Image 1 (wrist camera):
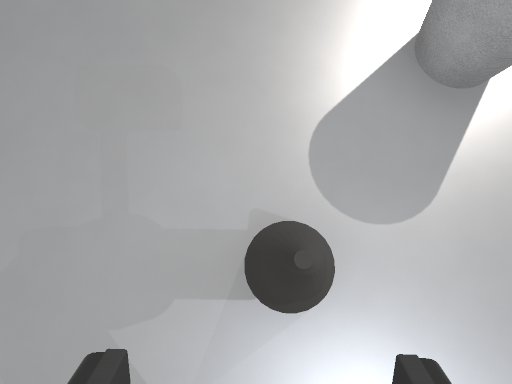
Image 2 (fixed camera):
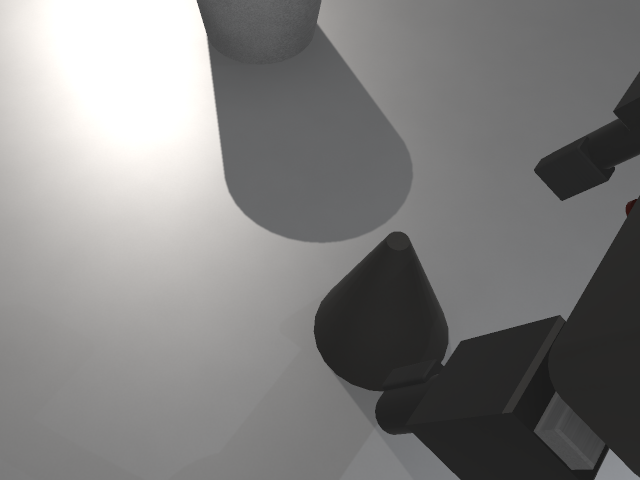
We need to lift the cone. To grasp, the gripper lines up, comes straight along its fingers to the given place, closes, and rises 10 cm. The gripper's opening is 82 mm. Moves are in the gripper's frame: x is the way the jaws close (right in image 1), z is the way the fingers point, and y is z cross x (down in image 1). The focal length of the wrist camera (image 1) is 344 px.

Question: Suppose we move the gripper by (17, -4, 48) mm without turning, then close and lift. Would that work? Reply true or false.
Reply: false
